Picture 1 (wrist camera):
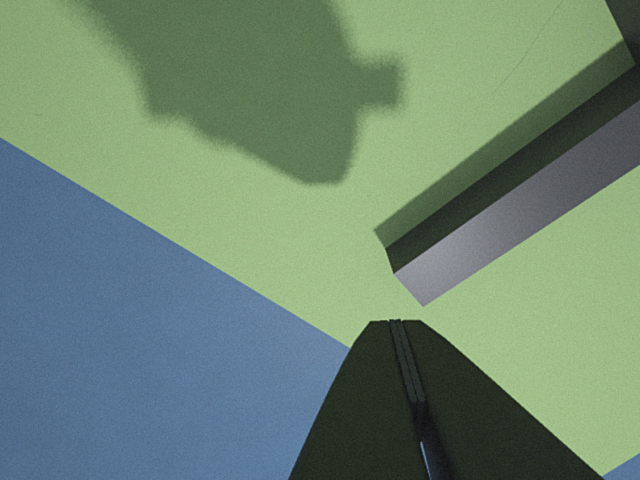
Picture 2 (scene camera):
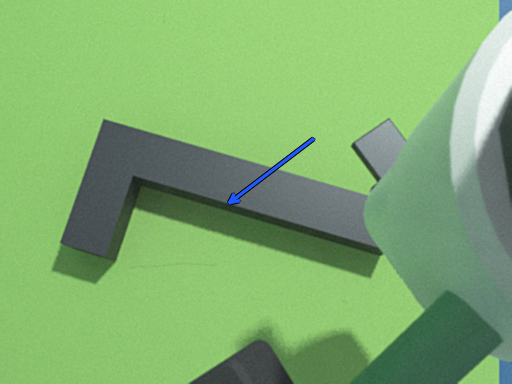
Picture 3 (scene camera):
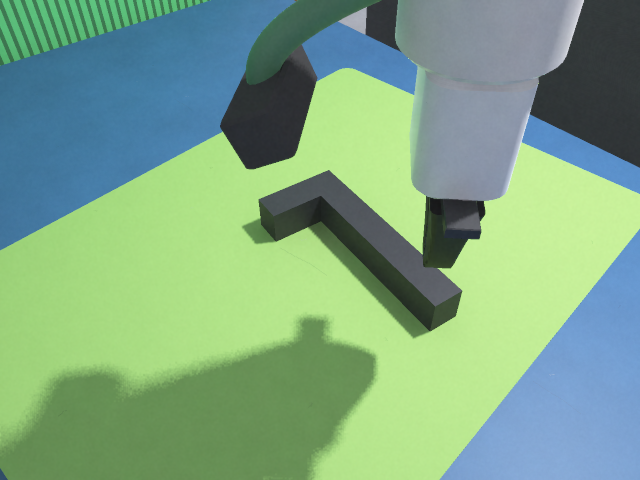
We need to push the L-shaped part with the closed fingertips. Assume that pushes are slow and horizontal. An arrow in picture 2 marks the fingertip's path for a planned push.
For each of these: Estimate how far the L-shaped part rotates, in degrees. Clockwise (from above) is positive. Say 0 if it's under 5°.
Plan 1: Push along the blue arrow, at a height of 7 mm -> 25
